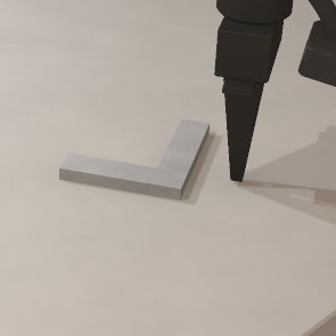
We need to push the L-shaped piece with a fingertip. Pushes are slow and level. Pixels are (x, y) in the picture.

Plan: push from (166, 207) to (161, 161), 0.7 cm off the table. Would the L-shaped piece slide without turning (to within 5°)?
No
